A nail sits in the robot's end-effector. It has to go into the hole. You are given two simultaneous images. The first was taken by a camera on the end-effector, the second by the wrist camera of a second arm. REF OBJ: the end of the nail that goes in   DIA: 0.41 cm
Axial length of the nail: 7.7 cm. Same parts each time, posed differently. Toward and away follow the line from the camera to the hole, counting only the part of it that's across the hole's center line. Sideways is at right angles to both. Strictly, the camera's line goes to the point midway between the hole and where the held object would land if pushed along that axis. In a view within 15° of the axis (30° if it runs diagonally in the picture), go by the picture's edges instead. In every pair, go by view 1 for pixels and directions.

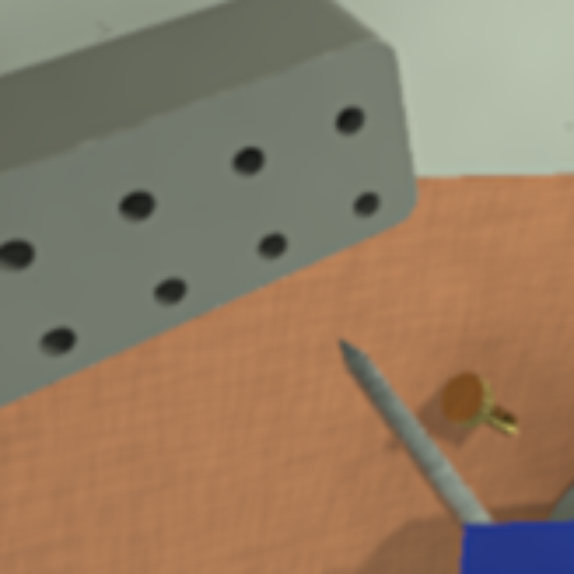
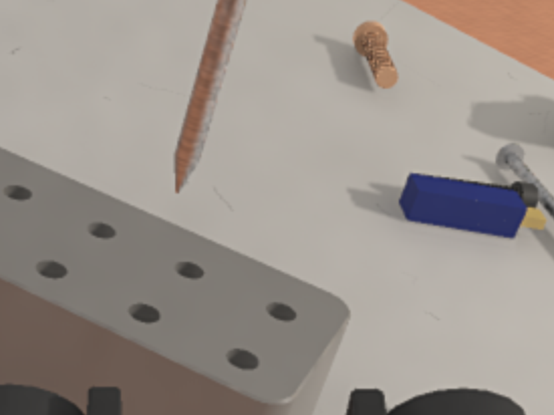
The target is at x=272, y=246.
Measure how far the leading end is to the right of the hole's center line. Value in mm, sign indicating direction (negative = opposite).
0

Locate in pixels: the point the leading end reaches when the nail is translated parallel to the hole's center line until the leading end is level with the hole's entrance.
x=280, y=254

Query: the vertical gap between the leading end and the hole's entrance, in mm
25

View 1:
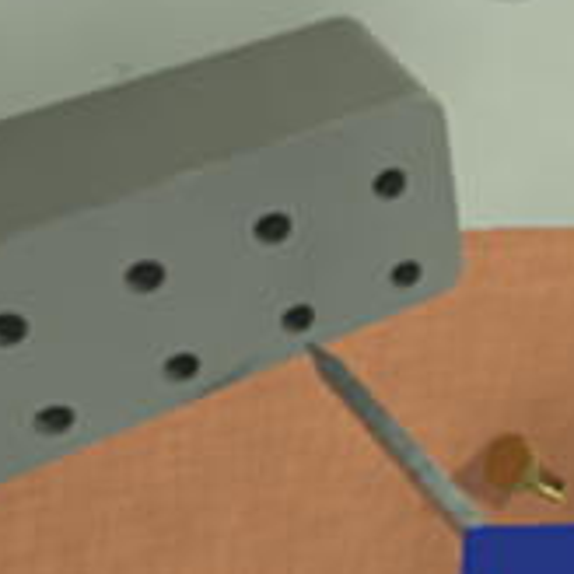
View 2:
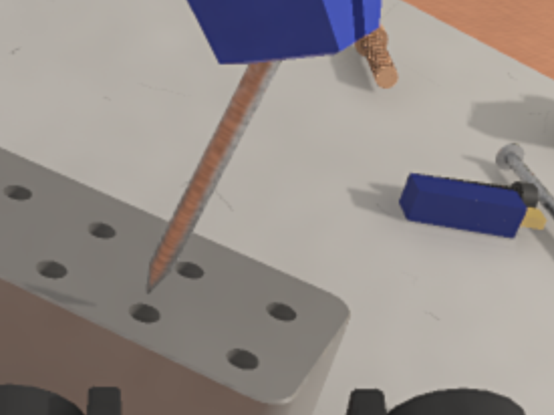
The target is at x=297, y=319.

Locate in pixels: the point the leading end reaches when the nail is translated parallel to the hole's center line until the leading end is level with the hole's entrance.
x=298, y=324

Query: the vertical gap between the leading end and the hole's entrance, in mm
5

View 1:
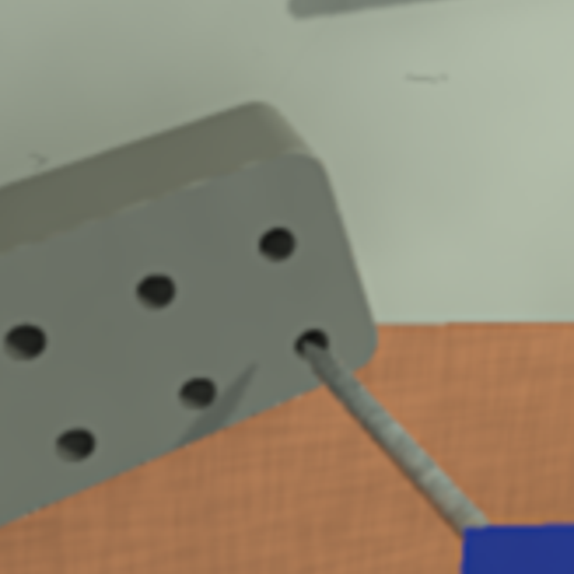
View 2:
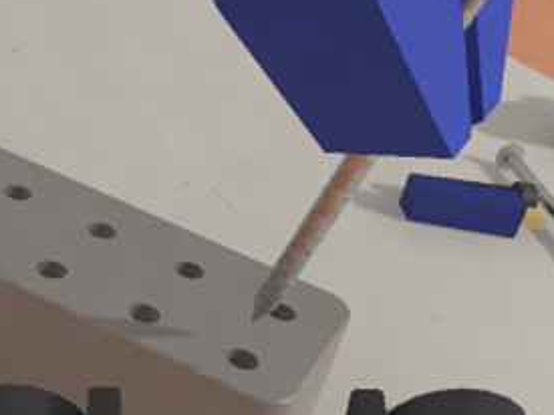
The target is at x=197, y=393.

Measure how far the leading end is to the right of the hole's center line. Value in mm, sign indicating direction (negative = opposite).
18

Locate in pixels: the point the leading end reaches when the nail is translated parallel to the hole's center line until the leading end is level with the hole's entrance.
x=296, y=327

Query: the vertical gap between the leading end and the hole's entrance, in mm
5

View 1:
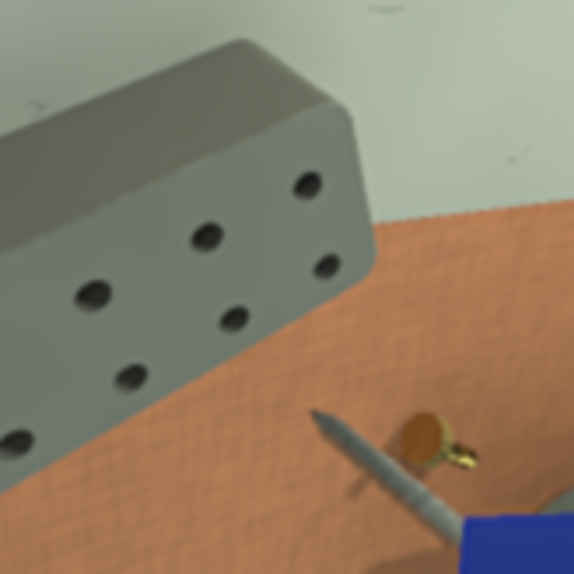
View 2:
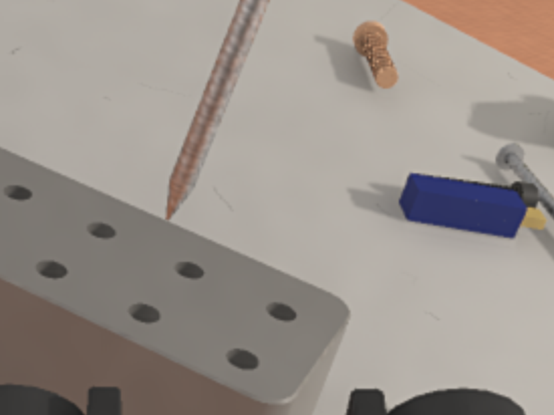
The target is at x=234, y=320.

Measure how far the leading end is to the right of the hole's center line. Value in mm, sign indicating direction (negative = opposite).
0

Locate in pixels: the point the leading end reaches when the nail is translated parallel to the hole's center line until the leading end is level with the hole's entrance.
x=248, y=336

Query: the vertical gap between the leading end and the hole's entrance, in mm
22

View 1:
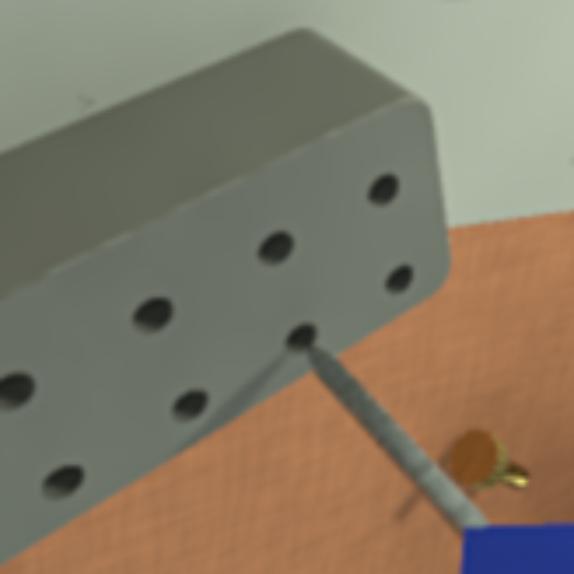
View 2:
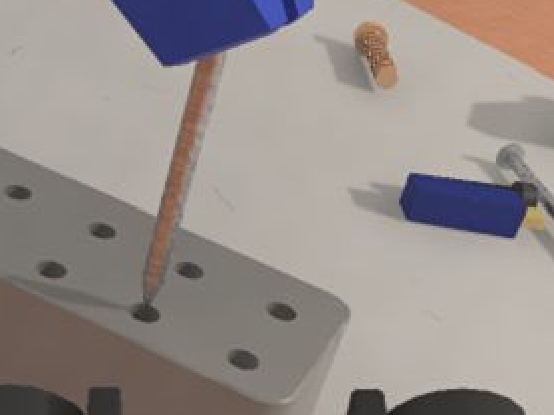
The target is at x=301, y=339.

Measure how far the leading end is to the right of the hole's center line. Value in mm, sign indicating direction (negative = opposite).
0

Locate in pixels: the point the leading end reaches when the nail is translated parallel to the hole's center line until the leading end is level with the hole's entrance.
x=301, y=339

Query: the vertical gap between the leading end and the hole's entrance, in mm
1

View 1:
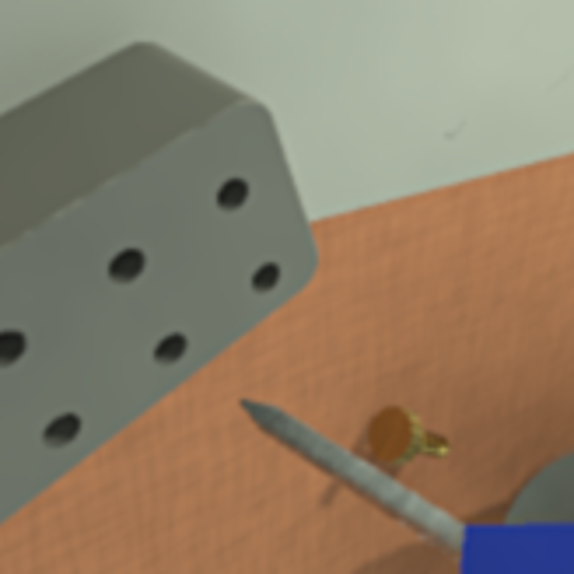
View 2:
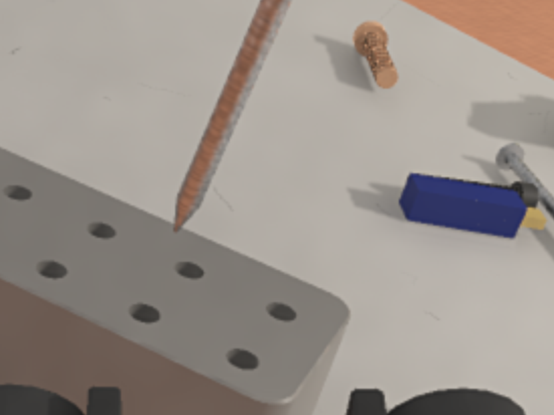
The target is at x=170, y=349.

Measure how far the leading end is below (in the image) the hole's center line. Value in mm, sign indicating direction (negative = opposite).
-2

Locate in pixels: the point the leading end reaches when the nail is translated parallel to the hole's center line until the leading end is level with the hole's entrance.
x=179, y=343

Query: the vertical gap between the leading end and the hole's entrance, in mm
17
